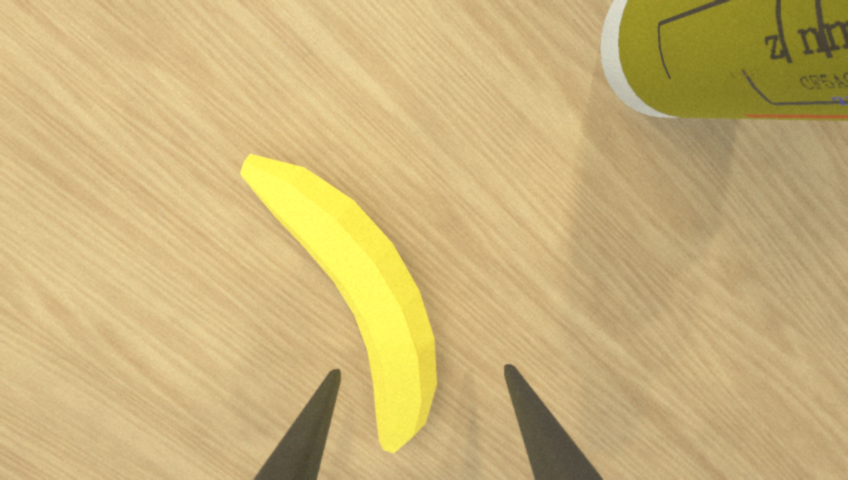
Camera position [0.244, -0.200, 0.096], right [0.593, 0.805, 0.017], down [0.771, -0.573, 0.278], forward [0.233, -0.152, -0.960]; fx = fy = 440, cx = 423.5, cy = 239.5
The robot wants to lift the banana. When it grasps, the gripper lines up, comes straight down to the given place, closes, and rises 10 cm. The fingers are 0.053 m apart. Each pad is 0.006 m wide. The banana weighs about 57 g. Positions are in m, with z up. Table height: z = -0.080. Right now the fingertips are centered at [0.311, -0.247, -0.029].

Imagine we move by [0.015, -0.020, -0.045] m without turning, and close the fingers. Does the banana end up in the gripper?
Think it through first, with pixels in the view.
Open fingertips: [344, 363] and [464, 360]
Their height above the table: 0.006 m
Way in: clear.
The fingers overlap it by 0.018 m from their tips.
Width at the pads: 0.027 m
Once gripped, the pads press on it head-on.
Weight: about 57 g
Center of mass: [371, 308], 0.032 m horizontally from the middle of where it's gripped
The pads can hold that.
Answer: Yes

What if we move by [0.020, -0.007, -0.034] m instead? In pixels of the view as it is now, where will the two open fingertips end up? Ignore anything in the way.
[372, 369] and [501, 365]
